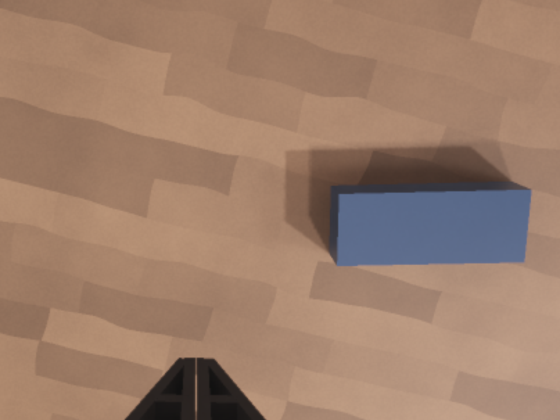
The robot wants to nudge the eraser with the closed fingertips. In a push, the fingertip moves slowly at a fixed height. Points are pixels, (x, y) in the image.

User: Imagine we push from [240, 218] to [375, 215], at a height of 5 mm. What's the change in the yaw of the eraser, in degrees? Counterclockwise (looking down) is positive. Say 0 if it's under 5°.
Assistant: 0
